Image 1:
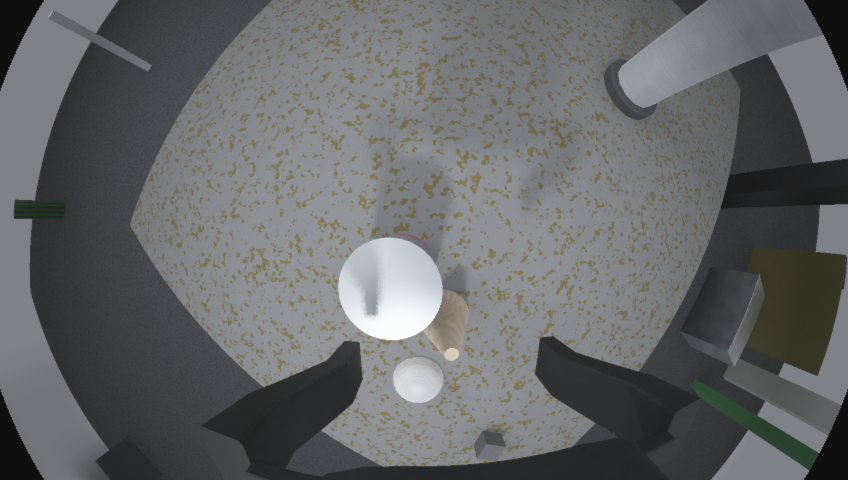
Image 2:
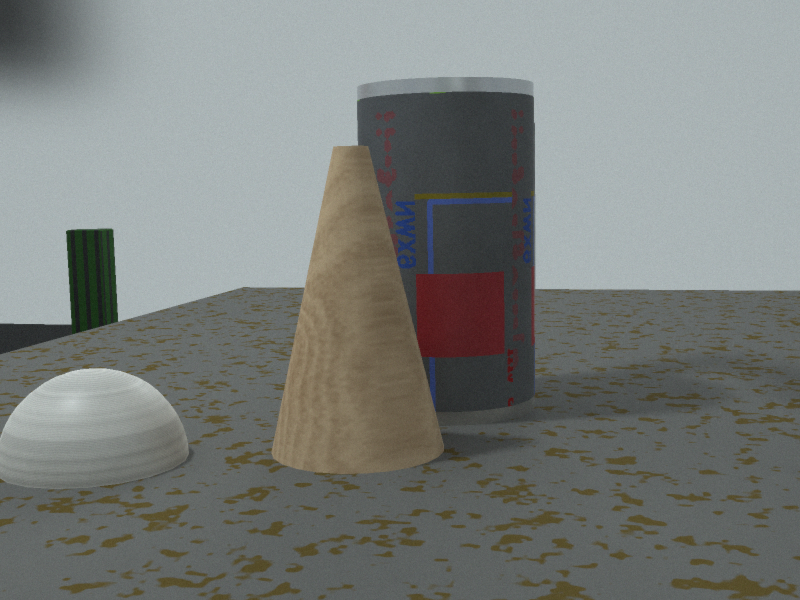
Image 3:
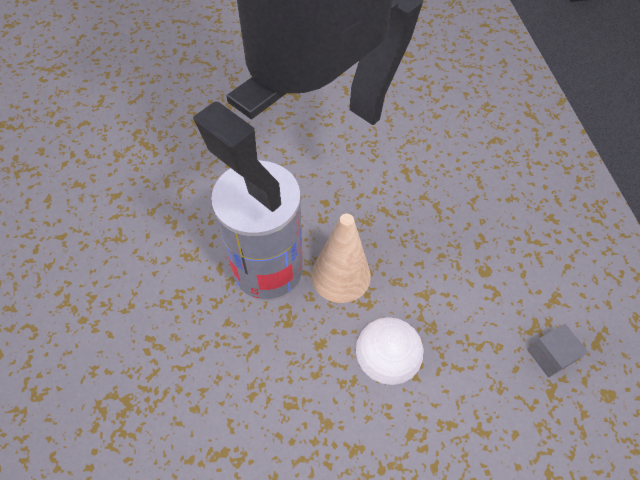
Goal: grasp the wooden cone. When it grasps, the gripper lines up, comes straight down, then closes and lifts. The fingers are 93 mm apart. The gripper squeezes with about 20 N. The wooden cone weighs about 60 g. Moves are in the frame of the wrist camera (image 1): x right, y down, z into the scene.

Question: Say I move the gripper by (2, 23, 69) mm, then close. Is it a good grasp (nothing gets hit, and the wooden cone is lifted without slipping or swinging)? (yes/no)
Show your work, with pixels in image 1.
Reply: Open fingertips: (385, 352) and (504, 350)
Their height above the table: 94 mm
Way in: clear.
The fingers overlap it by 4 mm from their tips.
Width at the pads: 13 mm
Once gripped, the pads press on it about 15° from head-on.
Weight: about 60 g
Center of mass: (444, 324), 0 mm horizontally from the middle of where it's gripped
The pads can hold that.
Answer: yes

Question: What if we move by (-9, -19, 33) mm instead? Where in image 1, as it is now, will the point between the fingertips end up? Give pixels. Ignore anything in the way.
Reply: (432, 311)

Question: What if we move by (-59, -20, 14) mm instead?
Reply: (342, 318)

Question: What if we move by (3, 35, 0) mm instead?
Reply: (455, 417)

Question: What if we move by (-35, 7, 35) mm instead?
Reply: (391, 349)
